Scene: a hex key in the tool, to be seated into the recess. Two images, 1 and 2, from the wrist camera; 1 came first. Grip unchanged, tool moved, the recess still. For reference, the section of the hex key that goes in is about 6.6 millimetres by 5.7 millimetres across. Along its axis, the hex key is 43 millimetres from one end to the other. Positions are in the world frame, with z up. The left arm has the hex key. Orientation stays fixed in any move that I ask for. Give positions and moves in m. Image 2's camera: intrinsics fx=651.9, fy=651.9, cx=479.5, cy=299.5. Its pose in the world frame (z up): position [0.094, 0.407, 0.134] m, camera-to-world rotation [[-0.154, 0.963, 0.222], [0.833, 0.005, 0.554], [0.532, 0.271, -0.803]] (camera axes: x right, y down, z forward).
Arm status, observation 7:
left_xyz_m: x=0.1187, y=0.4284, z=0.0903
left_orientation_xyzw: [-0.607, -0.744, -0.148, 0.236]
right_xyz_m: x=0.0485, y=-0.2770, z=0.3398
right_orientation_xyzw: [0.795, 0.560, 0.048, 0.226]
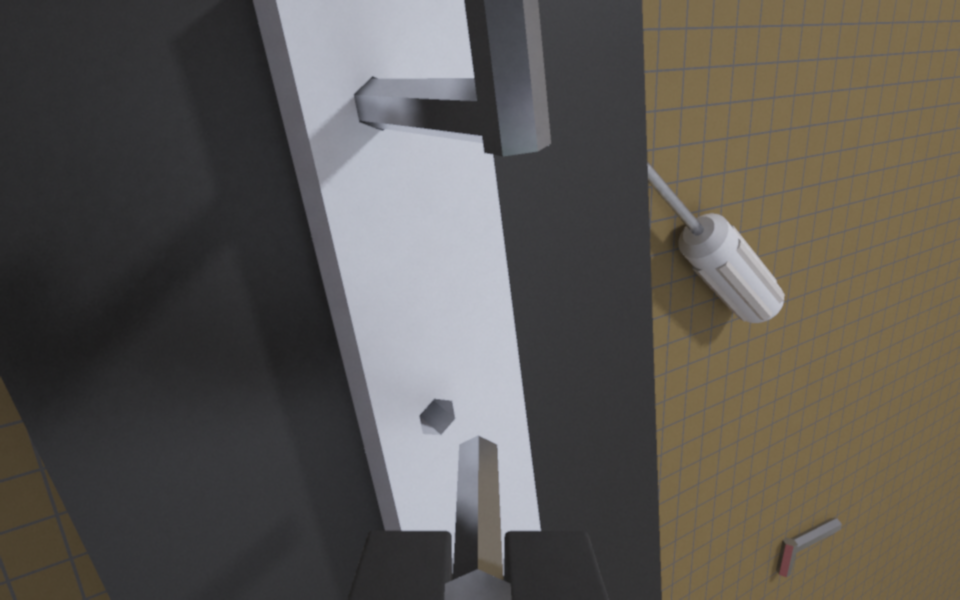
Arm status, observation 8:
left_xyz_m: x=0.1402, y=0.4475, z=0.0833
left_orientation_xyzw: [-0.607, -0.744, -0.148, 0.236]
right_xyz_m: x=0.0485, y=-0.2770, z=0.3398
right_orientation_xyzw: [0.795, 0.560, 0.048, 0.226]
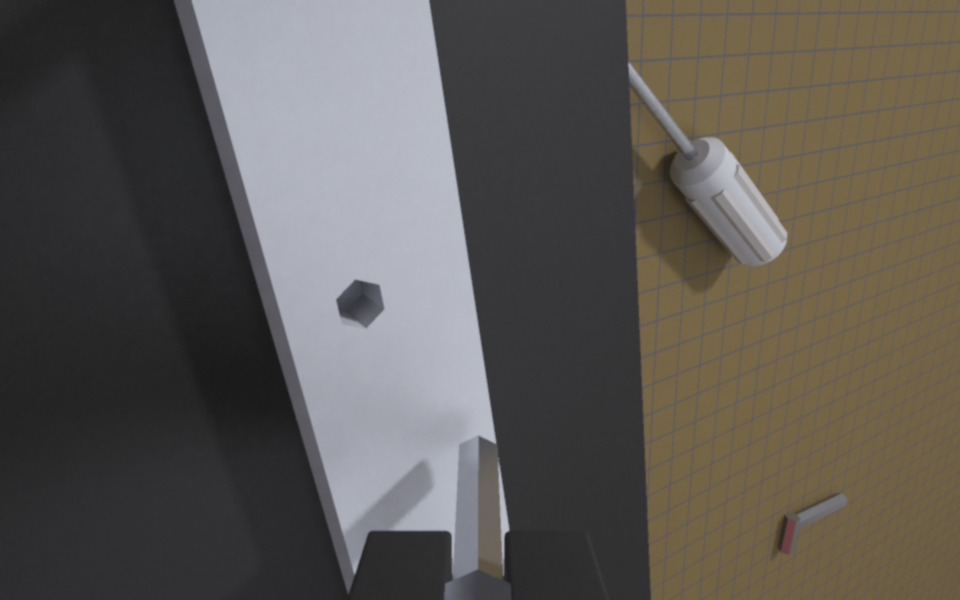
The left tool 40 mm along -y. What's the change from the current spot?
x=0.0000, y=-0.0400, z=0.0000
